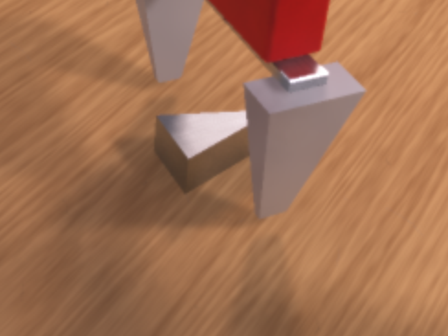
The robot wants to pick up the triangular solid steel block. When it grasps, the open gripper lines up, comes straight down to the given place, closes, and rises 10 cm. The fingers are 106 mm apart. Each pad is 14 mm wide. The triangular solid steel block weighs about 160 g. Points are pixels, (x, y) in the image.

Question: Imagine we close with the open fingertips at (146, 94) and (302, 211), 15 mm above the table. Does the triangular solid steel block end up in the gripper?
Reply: Yes.
